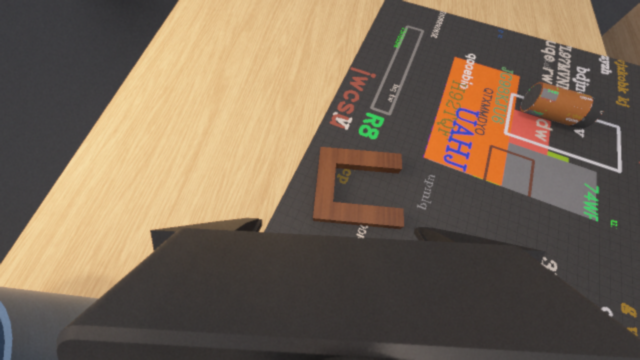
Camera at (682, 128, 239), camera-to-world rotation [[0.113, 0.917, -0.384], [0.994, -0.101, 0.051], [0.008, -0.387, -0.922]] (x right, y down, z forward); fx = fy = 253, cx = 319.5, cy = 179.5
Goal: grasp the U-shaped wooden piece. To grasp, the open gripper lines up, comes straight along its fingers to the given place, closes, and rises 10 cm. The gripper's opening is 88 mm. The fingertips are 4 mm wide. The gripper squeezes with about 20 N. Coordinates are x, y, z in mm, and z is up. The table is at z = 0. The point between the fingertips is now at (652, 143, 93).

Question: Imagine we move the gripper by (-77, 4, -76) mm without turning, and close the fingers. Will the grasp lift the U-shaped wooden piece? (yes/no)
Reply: no

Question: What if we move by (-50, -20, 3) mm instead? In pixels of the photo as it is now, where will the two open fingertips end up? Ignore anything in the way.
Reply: (229, 149) and (365, 155)

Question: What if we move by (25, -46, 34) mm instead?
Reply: (134, 273) and (348, 285)

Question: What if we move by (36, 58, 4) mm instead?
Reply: (374, 274) and (543, 284)

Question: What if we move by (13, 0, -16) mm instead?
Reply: (268, 249) and (409, 256)

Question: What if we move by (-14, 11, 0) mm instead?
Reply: (280, 197) and (425, 205)

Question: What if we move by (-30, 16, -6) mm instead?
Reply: (288, 176) and (423, 183)

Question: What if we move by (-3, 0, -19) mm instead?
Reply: (268, 224) and (402, 231)

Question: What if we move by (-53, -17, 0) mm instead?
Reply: (235, 145) and (368, 152)
